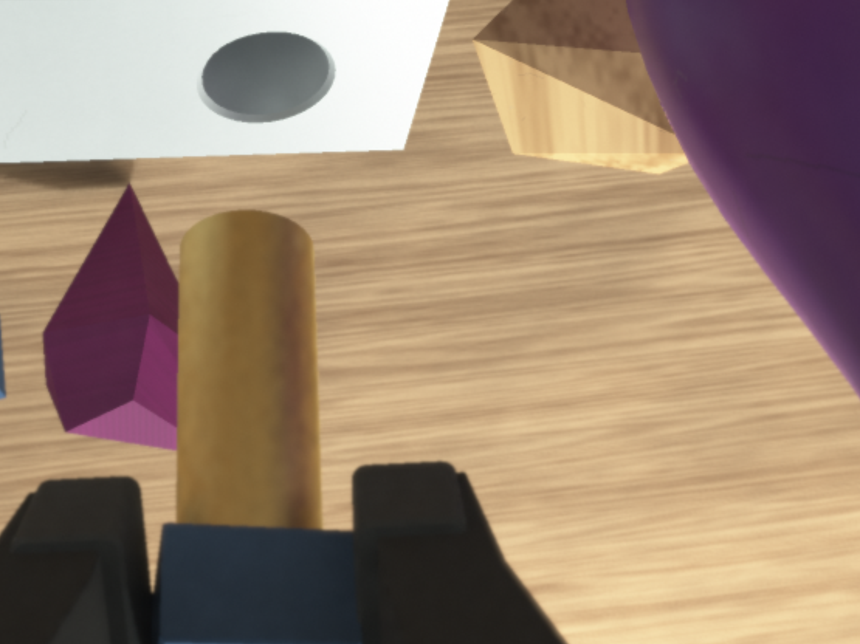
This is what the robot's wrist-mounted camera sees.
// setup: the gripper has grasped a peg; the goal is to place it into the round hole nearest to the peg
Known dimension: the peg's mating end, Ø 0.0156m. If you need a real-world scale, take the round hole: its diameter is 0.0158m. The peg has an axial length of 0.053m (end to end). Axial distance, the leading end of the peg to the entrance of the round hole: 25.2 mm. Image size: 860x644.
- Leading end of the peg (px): (246, 251)
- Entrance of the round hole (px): (266, 79)
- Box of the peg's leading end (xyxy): [179, 209, 313, 290]
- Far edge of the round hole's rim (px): (271, 118)
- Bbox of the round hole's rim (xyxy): [202, 36, 329, 119]
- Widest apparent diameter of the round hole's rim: 128 px
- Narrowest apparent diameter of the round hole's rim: 81 px
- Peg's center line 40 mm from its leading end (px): (249, 564)
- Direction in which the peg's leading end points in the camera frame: [-0.03, -0.89, 0.45]
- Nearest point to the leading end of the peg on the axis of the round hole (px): (294, 253)
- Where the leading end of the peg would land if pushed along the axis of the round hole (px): (221, 75)
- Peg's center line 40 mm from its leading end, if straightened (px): (294, 571)
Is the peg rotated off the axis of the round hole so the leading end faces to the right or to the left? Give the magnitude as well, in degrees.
Right, 6°
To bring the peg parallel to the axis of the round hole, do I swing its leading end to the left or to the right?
Left
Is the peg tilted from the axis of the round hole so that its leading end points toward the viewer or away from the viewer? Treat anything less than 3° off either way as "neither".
Away
